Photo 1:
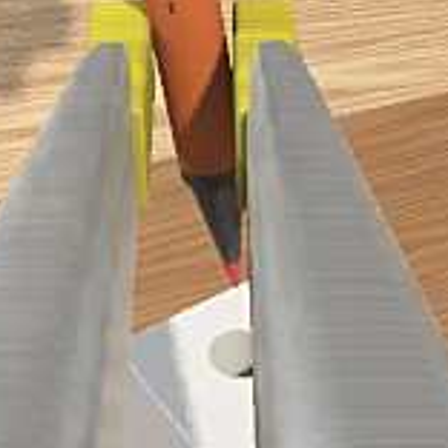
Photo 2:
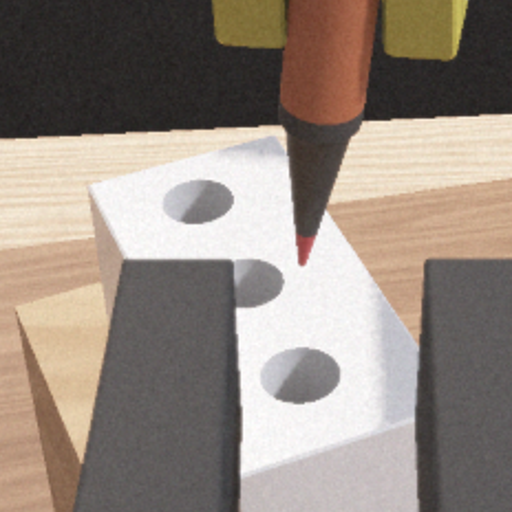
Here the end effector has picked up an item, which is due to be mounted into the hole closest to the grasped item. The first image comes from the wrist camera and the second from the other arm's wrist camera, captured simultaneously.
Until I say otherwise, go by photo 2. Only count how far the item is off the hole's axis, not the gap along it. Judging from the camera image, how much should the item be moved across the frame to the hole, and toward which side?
1.2 mm toward the left

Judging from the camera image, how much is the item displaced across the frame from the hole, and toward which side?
1.2 mm toward the right

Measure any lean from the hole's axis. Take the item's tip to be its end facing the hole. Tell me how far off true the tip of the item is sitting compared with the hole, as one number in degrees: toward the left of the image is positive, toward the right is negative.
8°

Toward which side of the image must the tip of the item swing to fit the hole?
Right

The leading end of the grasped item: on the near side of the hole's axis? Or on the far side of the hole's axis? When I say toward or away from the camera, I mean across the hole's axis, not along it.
Far side

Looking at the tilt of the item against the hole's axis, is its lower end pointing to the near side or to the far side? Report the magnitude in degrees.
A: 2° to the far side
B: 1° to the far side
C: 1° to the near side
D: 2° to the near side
A
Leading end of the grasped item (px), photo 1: (236, 285)
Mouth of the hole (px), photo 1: (240, 353)
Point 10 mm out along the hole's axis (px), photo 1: (240, 313)
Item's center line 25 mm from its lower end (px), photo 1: (214, 169)
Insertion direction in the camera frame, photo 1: [0.02, 0.84, 0.55]
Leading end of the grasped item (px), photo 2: (302, 264)
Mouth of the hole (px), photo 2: (300, 375)
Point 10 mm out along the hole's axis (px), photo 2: (296, 322)
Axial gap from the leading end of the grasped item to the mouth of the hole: 18.7 mm
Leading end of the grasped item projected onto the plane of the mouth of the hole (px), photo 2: (308, 365)
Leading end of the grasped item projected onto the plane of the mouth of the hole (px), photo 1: (236, 362)

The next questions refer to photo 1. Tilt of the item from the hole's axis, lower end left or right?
Right
